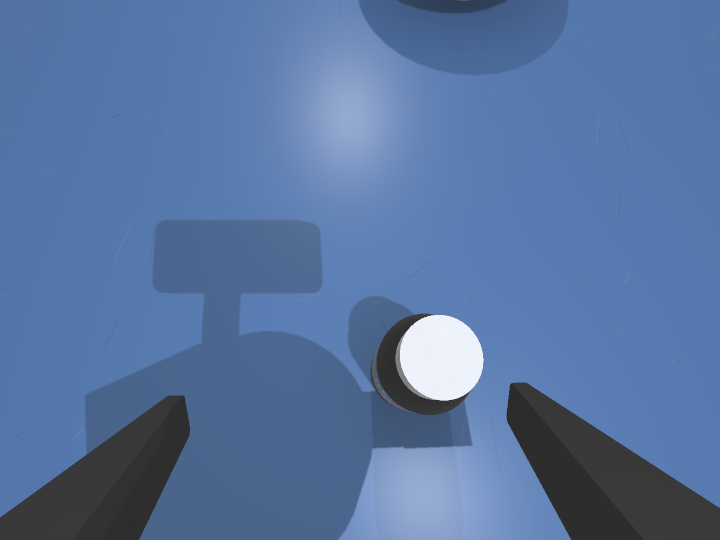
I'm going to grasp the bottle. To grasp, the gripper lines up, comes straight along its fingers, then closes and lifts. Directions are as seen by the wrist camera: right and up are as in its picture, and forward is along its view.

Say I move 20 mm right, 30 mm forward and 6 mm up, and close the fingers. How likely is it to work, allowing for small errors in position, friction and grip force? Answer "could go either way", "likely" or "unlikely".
likely
